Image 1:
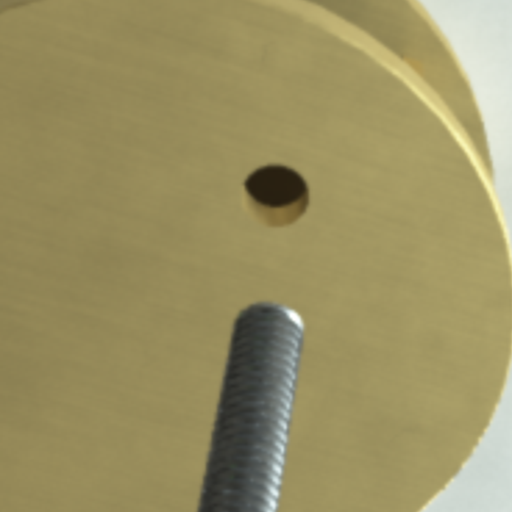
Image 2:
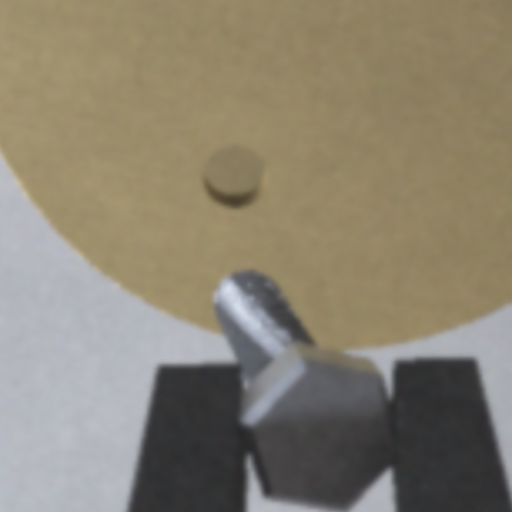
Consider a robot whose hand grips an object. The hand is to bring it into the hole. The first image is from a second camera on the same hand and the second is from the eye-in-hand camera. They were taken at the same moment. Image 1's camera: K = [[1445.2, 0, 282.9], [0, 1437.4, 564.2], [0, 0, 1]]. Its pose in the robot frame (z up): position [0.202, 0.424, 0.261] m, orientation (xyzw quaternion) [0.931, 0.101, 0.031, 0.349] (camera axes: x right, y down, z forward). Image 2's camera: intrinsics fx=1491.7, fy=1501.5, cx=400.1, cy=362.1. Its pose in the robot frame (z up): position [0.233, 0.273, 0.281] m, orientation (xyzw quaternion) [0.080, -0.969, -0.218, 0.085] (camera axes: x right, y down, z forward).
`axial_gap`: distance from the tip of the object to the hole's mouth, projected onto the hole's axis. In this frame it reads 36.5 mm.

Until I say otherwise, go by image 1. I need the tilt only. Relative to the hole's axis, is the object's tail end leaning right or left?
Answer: Left

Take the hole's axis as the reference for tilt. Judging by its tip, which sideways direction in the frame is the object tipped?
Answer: Right

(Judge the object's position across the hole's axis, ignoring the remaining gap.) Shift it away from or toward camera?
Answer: Away

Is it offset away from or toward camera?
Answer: Toward

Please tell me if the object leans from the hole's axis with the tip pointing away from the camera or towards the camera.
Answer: Towards

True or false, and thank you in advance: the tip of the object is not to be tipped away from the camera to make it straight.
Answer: False

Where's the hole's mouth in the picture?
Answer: (275, 196)

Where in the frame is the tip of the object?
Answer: (269, 327)

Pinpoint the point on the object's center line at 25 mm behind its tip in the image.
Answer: (240, 494)

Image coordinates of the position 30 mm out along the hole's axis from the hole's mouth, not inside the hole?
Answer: (271, 316)

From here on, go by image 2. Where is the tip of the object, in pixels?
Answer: (247, 302)

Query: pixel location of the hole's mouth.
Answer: (235, 177)

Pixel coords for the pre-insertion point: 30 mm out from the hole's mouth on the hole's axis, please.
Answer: (243, 259)

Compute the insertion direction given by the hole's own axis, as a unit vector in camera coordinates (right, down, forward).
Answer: [-0.13, -0.44, 0.89]

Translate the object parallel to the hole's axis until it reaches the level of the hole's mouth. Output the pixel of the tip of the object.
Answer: (237, 195)

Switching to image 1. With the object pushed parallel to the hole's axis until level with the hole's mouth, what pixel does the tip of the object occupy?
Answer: (274, 178)

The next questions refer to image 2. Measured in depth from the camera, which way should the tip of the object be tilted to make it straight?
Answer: Toward the camera

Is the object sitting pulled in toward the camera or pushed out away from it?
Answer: Pushed out away from the camera, 2.6 mm.

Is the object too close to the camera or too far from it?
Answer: Too far
